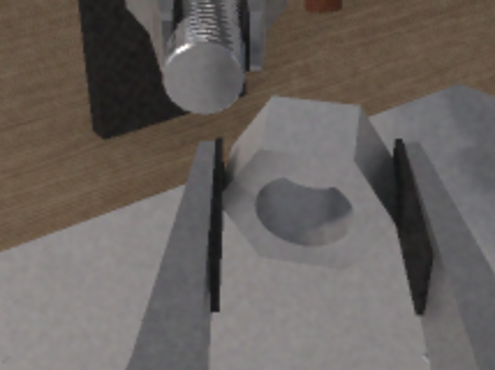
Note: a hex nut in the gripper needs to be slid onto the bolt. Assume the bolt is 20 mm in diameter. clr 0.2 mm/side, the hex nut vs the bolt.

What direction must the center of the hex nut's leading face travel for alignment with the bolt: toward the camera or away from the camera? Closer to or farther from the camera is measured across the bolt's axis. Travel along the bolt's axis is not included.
toward

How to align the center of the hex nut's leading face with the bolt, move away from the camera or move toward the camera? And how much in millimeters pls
toward, 11 mm

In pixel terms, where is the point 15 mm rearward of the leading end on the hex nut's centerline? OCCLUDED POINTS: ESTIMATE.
[305, 205]

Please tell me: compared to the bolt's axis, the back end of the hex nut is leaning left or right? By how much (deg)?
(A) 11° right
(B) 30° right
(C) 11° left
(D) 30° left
C

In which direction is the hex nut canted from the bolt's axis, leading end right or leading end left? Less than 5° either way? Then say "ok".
right

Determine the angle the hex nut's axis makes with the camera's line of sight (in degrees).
44°

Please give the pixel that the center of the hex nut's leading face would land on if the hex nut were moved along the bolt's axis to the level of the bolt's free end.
[309, 119]

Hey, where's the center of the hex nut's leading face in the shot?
[313, 155]

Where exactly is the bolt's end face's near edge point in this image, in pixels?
[201, 45]

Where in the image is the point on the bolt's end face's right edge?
[241, 79]

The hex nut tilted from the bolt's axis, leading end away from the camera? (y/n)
no

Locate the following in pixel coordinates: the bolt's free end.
[203, 79]

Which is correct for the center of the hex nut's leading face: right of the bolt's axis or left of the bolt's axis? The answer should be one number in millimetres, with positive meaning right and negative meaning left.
25

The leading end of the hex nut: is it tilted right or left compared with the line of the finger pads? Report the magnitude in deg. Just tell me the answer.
right, 11°
